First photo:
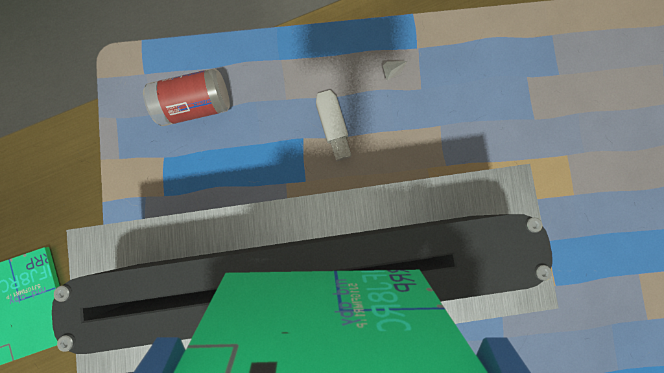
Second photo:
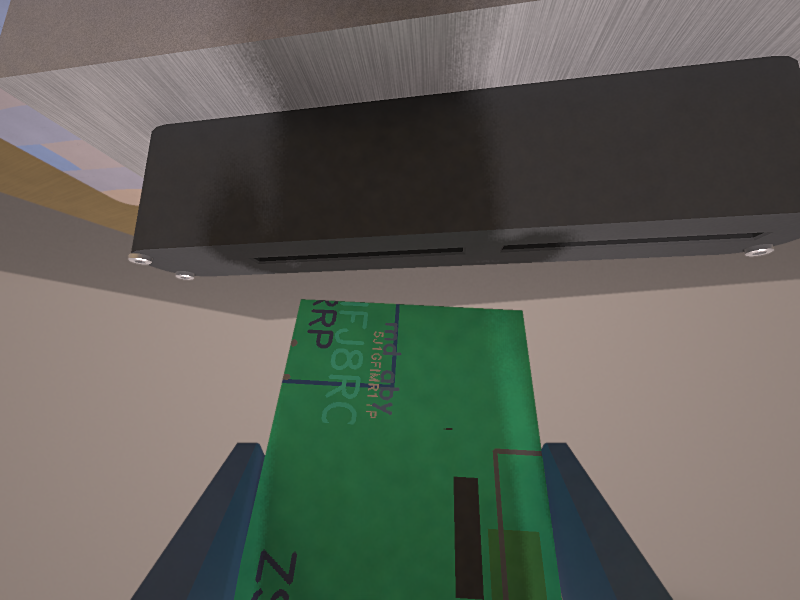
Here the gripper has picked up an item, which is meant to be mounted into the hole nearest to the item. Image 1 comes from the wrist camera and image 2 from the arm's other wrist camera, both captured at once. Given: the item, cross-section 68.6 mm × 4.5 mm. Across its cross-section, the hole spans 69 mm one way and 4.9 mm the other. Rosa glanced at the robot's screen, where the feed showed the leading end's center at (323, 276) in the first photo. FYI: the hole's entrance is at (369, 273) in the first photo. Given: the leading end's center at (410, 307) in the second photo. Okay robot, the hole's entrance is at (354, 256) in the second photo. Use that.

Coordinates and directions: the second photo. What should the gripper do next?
Swing the item's rear end 4.1 degrees to the right and 17.5 degrees further from the camera, pivoting on its leading end. Turn it 8.2 degrees anticlockwise, as seen from its rear end. Shift the item 18.0 mm to the left. Then slide it straight in.
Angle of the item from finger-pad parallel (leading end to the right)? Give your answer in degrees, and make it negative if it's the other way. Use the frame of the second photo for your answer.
3.1
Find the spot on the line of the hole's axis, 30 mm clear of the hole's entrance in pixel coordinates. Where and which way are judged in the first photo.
(379, 286)
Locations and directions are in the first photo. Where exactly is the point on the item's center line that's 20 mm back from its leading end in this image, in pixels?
(326, 306)
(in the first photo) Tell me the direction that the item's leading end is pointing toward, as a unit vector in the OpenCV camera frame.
[-0.05, -0.21, 0.98]
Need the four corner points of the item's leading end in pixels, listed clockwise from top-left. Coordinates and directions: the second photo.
(300, 298), (522, 309), (518, 316), (304, 305)
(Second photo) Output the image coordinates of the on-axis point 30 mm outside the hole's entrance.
(352, 350)
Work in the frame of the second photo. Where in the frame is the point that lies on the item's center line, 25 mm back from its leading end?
(407, 386)
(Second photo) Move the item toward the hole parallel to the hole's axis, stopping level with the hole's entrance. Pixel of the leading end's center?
(410, 257)
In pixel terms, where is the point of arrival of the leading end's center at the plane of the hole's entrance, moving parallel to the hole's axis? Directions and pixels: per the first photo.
(324, 270)
